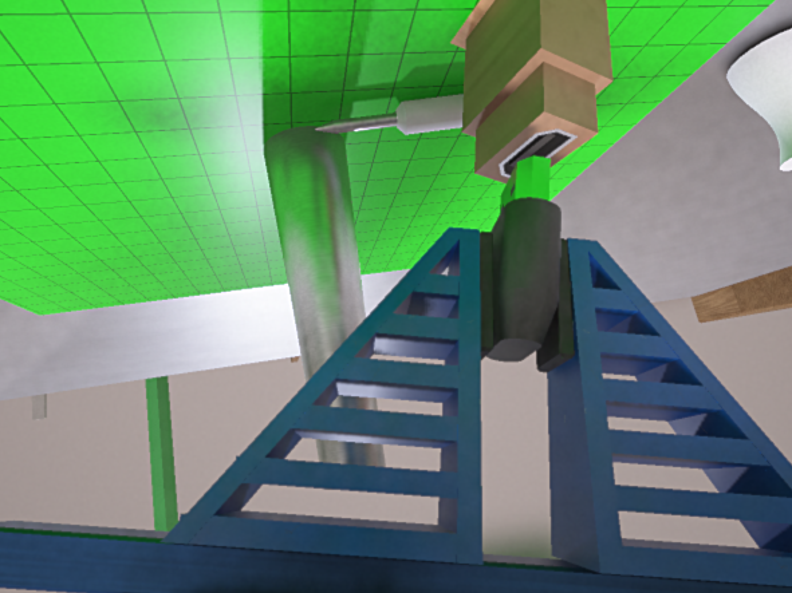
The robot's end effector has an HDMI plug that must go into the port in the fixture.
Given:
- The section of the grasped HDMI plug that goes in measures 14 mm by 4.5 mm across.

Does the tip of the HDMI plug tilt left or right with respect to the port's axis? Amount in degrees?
right, 3°
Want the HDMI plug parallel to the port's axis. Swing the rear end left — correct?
no
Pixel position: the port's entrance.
(531, 154)
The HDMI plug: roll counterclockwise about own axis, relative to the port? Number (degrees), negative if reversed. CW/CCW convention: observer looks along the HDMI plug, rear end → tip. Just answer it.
20
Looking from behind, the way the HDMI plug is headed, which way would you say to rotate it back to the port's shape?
Clockwise.
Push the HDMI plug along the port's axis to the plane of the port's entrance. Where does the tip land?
(522, 141)
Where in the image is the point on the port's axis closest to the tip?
(531, 192)
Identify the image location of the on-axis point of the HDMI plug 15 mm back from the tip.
(517, 262)
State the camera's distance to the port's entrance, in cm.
9.6 cm
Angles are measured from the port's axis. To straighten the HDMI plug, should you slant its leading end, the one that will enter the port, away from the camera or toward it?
toward
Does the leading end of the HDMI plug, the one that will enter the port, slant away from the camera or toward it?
away
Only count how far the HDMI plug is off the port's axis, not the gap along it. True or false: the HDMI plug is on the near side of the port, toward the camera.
True
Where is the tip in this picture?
(522, 180)
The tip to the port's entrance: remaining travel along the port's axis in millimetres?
8 mm
